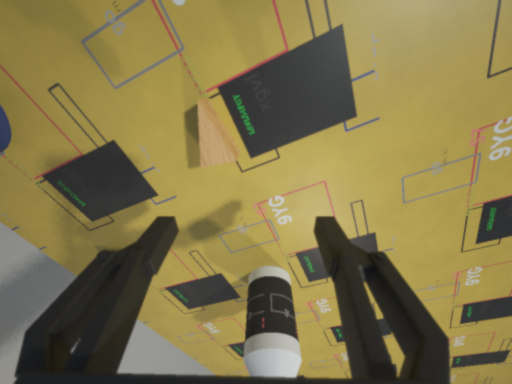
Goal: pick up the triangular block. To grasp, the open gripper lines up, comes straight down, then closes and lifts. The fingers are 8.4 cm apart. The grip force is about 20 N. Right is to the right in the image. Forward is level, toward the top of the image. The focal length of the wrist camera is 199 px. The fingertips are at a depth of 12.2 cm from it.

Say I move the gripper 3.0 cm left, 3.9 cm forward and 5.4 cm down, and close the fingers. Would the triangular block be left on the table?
Yes.

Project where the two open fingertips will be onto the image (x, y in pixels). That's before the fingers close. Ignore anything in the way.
[152, 135] and [265, 134]

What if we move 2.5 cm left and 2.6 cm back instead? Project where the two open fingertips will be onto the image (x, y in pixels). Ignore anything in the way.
[148, 252] and [270, 253]

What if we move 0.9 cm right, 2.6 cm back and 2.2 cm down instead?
[206, 231] and [314, 231]

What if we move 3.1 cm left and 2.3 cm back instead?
[139, 249] and [262, 249]

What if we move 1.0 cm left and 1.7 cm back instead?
[167, 243] and [294, 243]
